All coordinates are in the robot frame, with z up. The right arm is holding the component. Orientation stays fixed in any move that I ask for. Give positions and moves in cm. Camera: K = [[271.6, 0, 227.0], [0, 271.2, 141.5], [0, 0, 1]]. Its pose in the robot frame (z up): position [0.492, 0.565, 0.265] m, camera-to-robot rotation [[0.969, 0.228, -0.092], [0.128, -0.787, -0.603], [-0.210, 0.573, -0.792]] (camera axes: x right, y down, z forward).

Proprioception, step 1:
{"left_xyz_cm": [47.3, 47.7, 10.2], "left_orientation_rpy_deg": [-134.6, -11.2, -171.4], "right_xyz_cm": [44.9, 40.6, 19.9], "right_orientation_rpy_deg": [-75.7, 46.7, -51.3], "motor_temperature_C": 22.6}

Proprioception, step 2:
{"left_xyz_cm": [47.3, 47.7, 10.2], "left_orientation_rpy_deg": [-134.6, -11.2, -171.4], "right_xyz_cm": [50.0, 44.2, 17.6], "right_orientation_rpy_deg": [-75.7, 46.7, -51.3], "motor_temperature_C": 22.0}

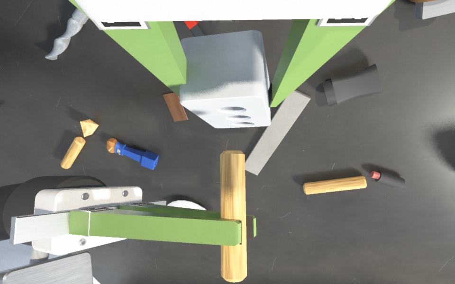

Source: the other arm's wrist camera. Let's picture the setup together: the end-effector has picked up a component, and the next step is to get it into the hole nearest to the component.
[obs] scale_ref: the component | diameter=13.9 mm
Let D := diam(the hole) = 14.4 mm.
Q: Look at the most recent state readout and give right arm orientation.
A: [-75.7, 46.7, -51.3]
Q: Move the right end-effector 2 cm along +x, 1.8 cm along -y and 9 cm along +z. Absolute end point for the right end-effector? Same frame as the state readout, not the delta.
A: [52.0, 42.4, 26.6]
